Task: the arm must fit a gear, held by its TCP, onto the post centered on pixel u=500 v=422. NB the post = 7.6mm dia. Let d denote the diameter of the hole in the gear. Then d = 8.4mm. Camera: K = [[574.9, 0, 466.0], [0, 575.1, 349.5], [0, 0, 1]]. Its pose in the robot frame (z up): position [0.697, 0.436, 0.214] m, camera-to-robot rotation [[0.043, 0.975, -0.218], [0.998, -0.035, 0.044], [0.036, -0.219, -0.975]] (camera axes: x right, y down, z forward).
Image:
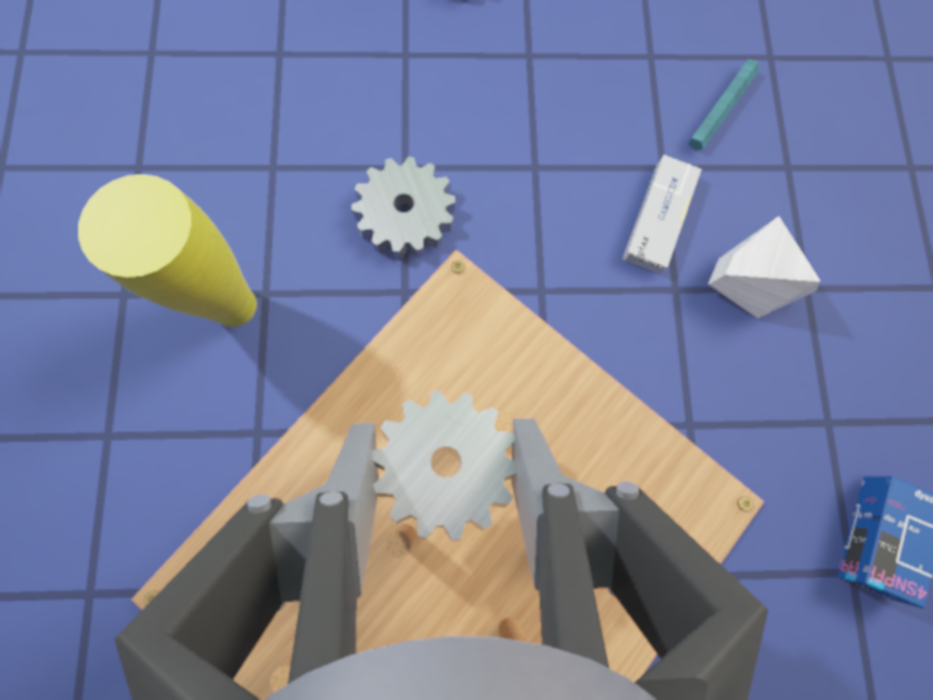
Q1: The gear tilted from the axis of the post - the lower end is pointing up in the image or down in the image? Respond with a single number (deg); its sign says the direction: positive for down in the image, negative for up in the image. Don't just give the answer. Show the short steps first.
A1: Lower end at (444, 467)
10 mm back along its center line: (446, 460)
If it were straight, that would be at (444, 466)
The difference has a component of 5.9 px up in the image
At about 3.86 px/mm, that's 5.9 / 3.86 = 1.5 mm
Its upper end leans asin(1.5 / 10) = 9° that way, so its lower end points down in the image
Answer: 9
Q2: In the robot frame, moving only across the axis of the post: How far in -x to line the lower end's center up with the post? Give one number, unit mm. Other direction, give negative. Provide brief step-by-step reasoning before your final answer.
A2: Move right ≈ 17.3 mm, along [0.04, 1.00, 0.00]
Move down in the image ≈ -14.1 mm, along [1.00, -0.04, 0.00]
x: 17.3 × 0.04 + -14.1 × 1.0 = -13.4 mm
Answer: 13.4
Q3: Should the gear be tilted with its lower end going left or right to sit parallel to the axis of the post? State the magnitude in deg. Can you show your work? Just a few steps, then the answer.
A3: Lower end at (444, 467)
10 mm back along its center line: (446, 460)
If it were straight, that would be at (444, 466)
The difference has a component of 1.4 px right
At about 3.79 px/mm, that's 1.4 / 3.79 = 0.4 mm
Its upper end leans asin(0.4 / 10) = 2° that way, so its lower end points left
Answer: Right, 2 deg
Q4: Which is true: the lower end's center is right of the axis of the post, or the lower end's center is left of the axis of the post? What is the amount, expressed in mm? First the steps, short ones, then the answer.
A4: Lower end at (444, 467), post at (500, 422)
Gap along the axis ≈ 15.9 mm
Pushed straight on, it lands at (444, 468)
Its miss has a component of 55.6 px left
Scale that way ≈ 3.22 px/mm
Offset = 55.6 / 3.22 = 17.3 mm
Answer: Left, 17.3 mm
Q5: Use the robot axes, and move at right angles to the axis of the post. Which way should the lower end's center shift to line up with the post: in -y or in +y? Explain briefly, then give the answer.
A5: Move right ≈ 17.3 mm, along [0.04, 1.00, 0.00]
Move down in the image ≈ -14.1 mm, along [1.00, -0.04, 0.00]
y: 17.3 × 1.0 + -14.1 × -0.04 = 17.9 mm
Answer: +y
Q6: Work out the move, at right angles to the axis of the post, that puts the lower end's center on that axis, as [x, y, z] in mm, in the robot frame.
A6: [-13.3, 17.9, 0.0]
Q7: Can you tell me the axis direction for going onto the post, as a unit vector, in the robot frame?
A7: [0.00, 0.00, -1.00]
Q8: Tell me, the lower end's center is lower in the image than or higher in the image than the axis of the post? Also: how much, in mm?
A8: Lower, 14.1 mm
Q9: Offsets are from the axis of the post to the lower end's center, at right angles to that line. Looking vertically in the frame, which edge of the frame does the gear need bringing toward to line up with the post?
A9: The top edge
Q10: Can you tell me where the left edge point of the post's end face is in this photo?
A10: (488, 422)
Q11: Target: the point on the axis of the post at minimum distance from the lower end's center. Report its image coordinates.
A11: (505, 417)
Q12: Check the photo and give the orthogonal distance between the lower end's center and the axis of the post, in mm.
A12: 22.3 mm
